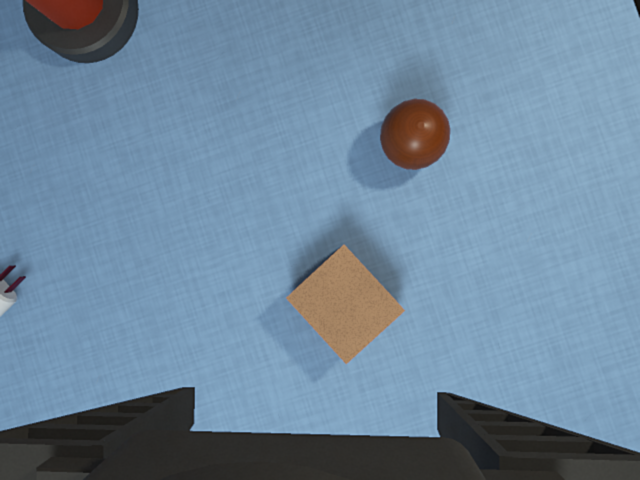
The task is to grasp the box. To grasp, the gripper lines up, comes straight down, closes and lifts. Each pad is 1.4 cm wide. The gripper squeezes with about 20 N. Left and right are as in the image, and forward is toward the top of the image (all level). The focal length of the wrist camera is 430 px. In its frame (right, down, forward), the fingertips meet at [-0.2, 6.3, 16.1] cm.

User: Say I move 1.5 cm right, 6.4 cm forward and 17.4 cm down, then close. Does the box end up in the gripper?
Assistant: No.
